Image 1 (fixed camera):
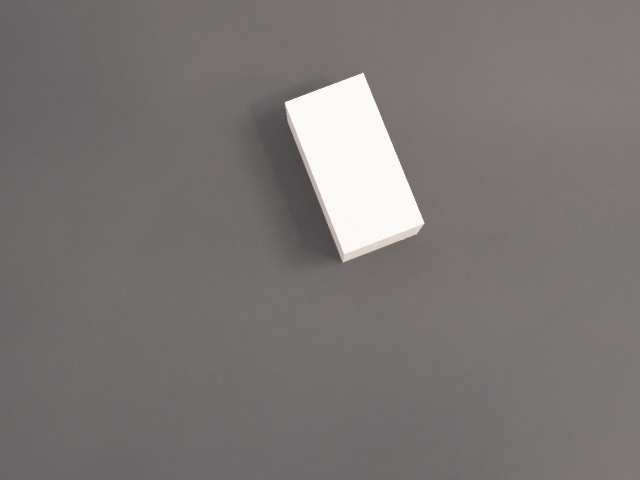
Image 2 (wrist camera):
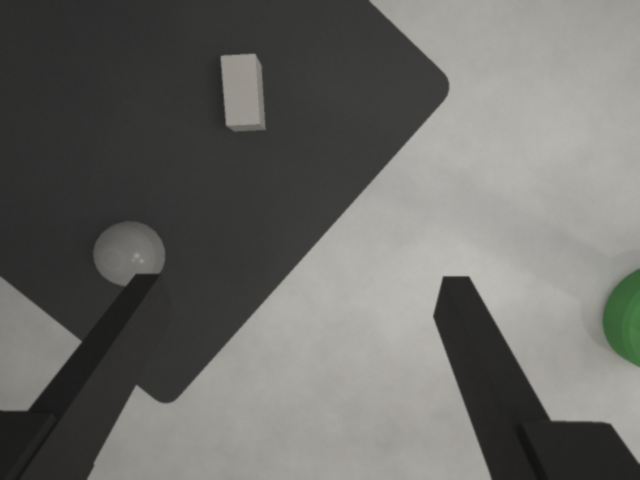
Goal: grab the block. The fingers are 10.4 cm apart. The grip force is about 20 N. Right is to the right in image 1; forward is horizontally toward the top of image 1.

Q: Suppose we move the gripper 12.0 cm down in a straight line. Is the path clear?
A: Yes.
